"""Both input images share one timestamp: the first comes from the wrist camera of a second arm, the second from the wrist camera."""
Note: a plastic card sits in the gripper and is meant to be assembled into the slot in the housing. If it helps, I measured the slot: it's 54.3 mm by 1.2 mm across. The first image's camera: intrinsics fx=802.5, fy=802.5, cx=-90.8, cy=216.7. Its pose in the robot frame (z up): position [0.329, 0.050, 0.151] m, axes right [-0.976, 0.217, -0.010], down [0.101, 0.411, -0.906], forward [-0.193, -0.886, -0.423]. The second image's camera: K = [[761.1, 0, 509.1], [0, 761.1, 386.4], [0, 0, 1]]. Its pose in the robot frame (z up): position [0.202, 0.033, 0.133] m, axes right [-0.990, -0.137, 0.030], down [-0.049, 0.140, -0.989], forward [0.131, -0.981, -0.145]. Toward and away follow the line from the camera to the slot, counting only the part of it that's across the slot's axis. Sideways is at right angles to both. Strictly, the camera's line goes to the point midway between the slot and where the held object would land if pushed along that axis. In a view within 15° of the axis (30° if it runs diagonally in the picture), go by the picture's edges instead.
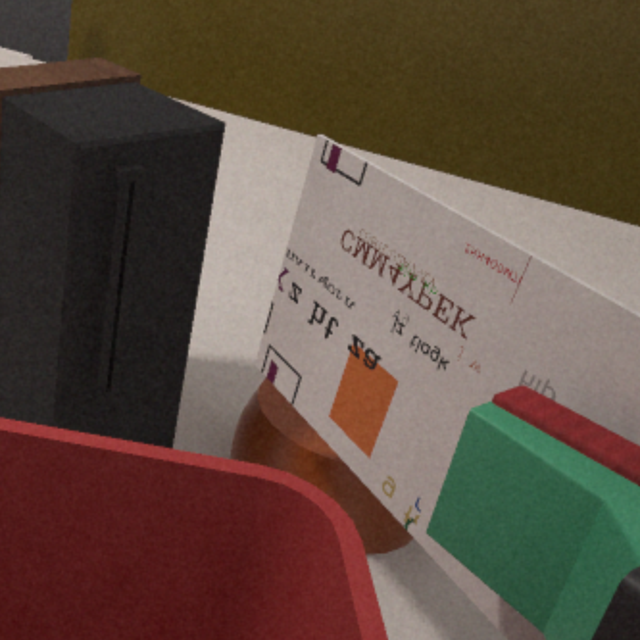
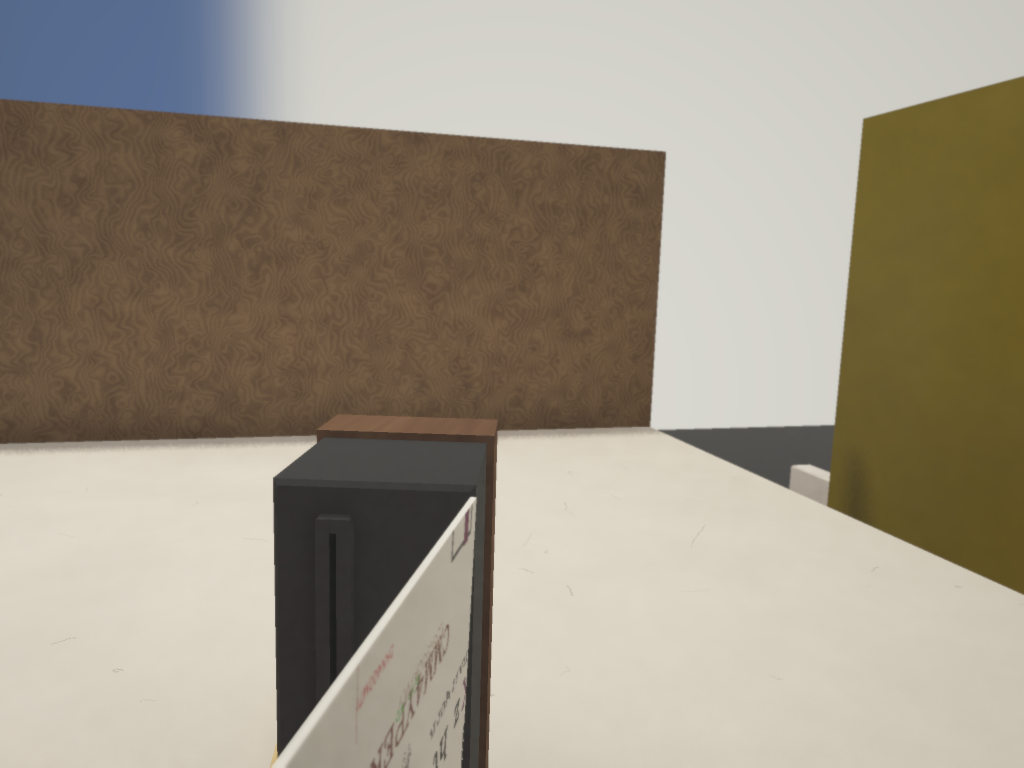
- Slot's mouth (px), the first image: (119, 293)
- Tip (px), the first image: (285, 257)
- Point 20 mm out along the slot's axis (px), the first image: (173, 340)
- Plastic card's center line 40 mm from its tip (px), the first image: (429, 376)
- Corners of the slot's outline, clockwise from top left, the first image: (129, 186), (134, 185), (110, 387), (106, 388)
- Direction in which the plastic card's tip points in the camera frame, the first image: [-0.18, -0.44, 0.88]
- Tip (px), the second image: (465, 661)
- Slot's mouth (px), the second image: (333, 675)
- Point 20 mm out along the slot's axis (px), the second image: (301, 740)
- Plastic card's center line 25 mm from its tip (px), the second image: (417, 765)
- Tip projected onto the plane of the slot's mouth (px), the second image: (473, 608)
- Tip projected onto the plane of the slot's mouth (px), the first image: (224, 220)
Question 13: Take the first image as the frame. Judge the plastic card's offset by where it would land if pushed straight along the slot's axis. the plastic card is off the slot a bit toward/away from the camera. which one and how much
away, 11 mm
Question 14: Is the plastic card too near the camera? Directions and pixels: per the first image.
No
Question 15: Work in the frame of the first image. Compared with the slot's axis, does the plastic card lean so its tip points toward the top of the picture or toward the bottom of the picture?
Up
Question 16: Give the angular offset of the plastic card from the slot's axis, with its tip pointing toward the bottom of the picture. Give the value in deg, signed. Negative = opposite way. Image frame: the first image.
-7
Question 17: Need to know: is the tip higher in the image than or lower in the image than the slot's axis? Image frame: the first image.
Higher
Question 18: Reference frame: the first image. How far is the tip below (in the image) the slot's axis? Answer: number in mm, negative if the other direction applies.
-27
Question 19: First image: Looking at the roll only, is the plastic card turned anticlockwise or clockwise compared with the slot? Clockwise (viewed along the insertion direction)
Clockwise
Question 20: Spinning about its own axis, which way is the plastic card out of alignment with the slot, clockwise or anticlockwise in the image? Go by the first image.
It's out clockwise.
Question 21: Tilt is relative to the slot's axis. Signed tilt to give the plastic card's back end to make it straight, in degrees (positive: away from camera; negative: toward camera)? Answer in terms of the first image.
+6°
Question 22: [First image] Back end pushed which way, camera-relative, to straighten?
Away from the camera.
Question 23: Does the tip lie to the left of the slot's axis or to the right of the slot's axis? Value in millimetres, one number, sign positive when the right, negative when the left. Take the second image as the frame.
20
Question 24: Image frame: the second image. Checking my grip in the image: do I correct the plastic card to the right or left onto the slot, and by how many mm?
Left, 20 mm
